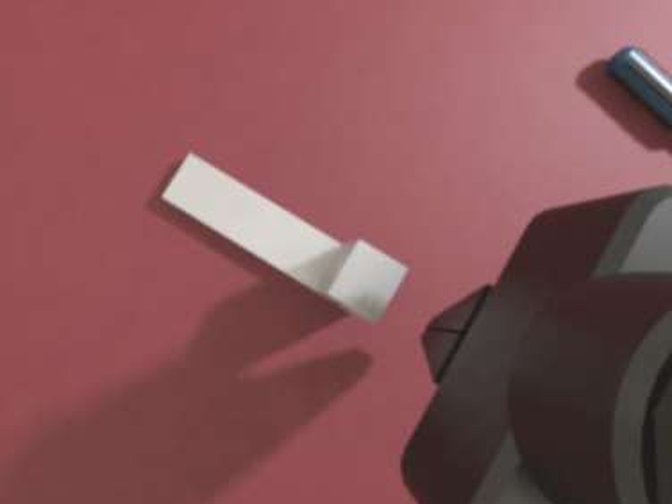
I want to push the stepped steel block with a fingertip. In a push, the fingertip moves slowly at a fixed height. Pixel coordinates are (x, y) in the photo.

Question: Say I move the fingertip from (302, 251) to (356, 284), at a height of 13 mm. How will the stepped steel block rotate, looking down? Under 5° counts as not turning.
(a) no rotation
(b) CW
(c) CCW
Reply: a
